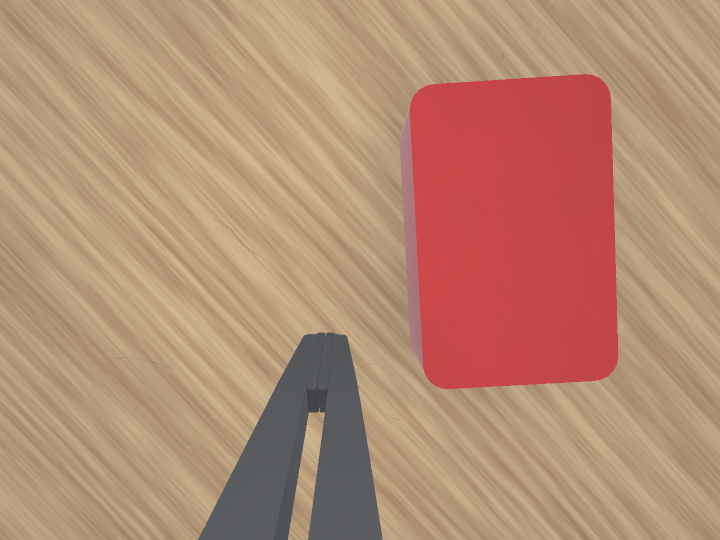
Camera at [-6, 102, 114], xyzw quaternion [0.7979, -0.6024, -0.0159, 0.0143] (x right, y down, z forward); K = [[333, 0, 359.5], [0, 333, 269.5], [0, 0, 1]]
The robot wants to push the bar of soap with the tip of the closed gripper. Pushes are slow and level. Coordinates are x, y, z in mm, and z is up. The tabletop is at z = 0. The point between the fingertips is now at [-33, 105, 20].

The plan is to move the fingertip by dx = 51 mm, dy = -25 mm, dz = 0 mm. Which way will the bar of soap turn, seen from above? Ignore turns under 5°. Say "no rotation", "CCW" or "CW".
CW
